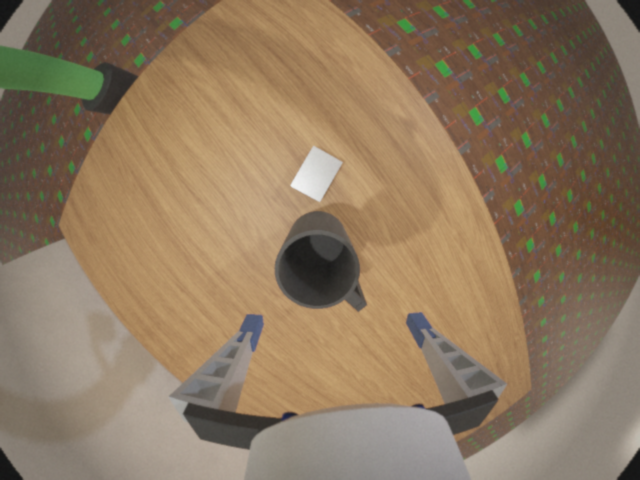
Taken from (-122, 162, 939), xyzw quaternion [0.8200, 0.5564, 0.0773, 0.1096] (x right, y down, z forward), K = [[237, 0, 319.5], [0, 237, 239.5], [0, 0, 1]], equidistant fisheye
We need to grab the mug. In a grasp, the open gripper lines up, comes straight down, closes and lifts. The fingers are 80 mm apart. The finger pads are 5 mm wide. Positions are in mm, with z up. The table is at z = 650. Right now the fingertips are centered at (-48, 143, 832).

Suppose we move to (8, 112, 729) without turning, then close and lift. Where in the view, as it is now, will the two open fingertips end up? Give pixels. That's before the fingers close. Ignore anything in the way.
(282, 314) and (358, 314)

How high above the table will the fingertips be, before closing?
79 mm

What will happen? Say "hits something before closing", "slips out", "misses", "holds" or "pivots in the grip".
misses
